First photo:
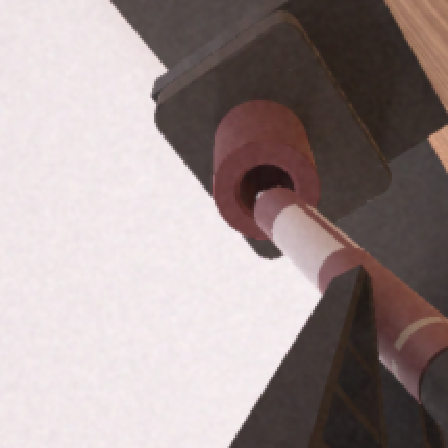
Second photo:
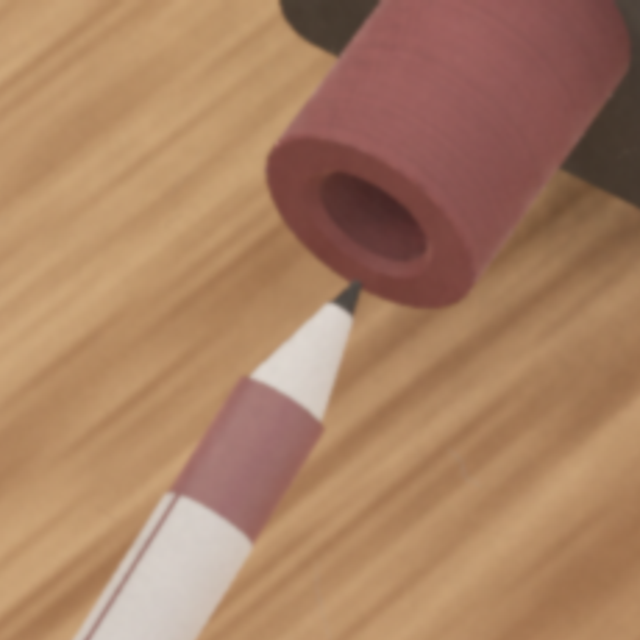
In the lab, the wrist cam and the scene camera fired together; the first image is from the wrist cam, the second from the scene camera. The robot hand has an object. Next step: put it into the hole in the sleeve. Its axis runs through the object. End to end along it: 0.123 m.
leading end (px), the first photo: x=260, y=193
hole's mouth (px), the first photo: x=267, y=192
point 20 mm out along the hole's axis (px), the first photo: x=270, y=222
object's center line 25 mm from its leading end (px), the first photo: x=286, y=219
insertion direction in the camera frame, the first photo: [-0.14, -0.50, 0.85]
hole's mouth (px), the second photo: x=367, y=224
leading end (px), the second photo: x=358, y=282
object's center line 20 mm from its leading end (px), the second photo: x=271, y=421
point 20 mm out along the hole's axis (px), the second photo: x=280, y=344
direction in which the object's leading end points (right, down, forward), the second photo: [0.52, -0.84, 0.17]
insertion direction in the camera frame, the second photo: [0.53, -0.74, 0.41]
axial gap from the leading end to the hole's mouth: 7.8 mm
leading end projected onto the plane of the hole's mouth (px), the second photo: x=392, y=235
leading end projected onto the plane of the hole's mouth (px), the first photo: x=258, y=182
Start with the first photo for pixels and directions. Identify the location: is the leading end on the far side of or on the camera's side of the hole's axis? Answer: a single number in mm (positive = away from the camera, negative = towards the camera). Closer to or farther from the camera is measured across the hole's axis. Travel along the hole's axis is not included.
-2.9
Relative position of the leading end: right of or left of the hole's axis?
left
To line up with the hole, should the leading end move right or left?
right
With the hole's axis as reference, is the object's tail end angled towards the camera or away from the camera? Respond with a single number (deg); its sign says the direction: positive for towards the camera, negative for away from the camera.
7
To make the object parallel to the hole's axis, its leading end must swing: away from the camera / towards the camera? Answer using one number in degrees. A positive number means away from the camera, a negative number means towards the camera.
-7
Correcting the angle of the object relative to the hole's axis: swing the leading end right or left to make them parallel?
right
